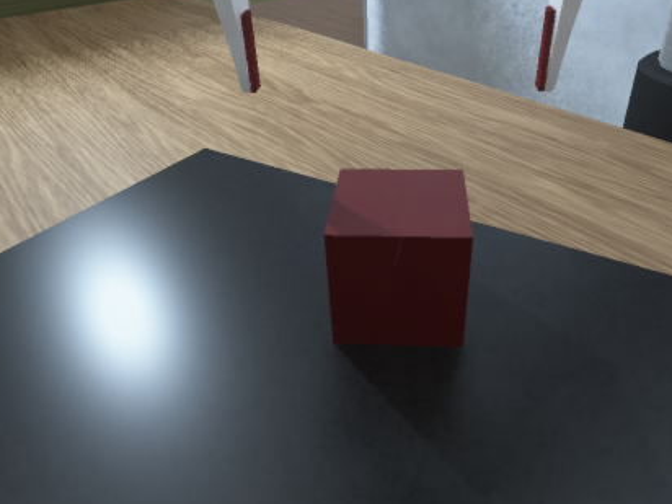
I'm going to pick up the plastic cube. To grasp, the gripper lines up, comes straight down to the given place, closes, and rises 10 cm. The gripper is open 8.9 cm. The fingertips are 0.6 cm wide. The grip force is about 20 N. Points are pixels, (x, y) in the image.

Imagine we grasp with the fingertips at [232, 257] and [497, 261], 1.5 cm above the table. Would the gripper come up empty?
No.
